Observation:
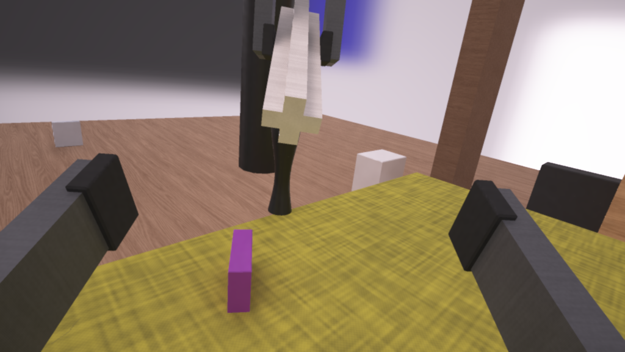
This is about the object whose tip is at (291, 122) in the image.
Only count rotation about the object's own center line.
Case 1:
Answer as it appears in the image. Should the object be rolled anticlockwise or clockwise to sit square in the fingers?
Anticlockwise
